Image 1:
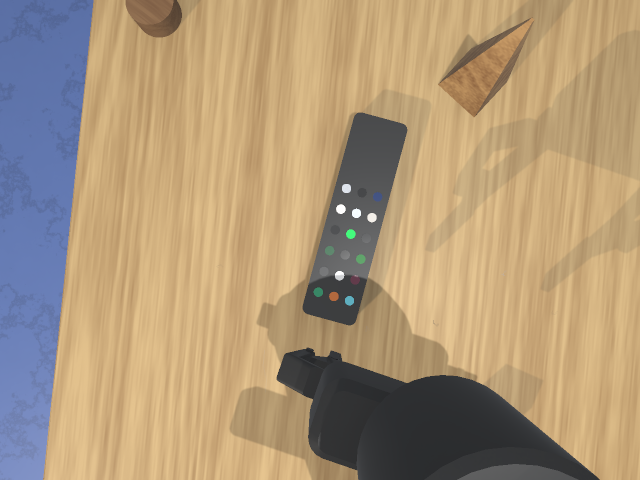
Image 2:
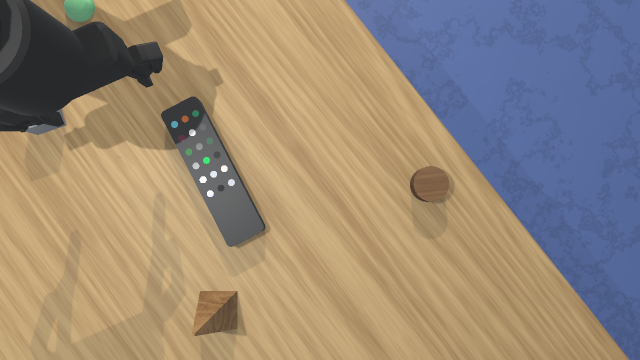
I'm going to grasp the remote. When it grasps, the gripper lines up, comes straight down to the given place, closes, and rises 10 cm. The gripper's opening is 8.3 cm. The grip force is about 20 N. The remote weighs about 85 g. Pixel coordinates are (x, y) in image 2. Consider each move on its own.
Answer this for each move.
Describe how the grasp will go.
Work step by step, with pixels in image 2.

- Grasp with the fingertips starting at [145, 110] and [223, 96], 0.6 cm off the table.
Way in: clear.
The fingers overlap it by 1.1 cm from their tips.
They only catch its edge, so the first finger pushes it aside.
Answer: A finger catches its edge, and pushes it aside.

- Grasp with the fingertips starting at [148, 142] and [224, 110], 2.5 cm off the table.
Way in: clear.
Between the pads: nothing. They close 0.8 cm short of it.
Answer: The fingers miss it, and close on air.

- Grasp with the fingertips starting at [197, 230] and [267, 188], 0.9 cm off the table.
Way in: clear.
The fingers overlap it by 0.7 cm from their tips.
Width at the pads: 4.1 cm
Once gripped, the pads press on it head-on.
Weight: about 85 g
Center of mass: [213, 171], 4.4 cm horizontally from the middle of where it's gripped
The pads can hold that.
Answer: It's held firmly, and lifts cleanly.
